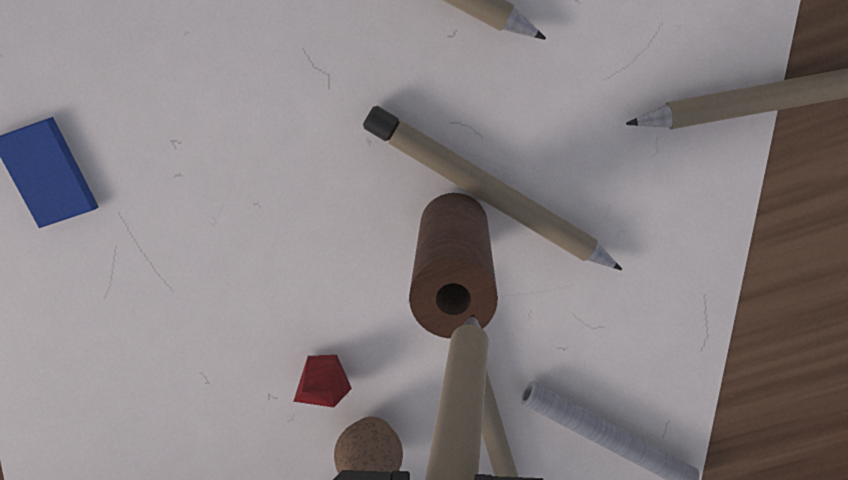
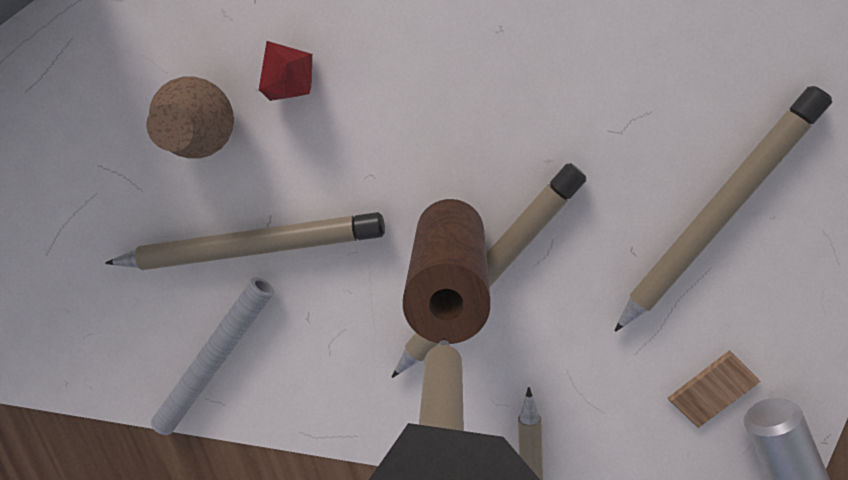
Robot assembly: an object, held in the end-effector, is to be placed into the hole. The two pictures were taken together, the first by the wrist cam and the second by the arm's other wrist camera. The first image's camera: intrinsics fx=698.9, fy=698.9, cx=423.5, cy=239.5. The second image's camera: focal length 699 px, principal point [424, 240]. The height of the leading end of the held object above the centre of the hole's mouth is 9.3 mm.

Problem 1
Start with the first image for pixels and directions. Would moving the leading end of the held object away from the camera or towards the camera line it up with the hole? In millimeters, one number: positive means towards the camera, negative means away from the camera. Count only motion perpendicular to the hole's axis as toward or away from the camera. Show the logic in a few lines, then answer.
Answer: The first image: leading end at [473, 315], hole at [453, 299]
The second image: leading end at [444, 339], hole at [446, 304]
Let g be the gap along the axis, d the offset away from the first image's camera, and s the offset to the right in the first image
s ≈ 4.4 mm
In the first image it looks 3.6 mm out along the axis: 0.42 g + 0.91 d - 0.03 s = 3.6
In the second image it looks -0.1 mm across the axis (right is positive): -1.0 d - 0.05 s = -0.1
Solving: g = 9.1 mm, d = -0.1 mm
Answer: -0.1
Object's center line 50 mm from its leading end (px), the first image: [454, 455]
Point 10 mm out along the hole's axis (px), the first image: [453, 318]
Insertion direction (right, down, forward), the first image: [0.04, -0.34, 0.94]
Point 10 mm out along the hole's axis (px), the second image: [445, 323]
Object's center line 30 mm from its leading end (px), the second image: [442, 403]
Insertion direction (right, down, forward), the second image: [0.05, -0.33, 0.94]
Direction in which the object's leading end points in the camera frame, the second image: [0.04, -0.25, 0.97]
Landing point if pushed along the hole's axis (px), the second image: [445, 321]
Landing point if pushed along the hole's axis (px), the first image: [472, 298]
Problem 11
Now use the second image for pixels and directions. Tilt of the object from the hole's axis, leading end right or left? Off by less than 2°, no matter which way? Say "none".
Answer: none
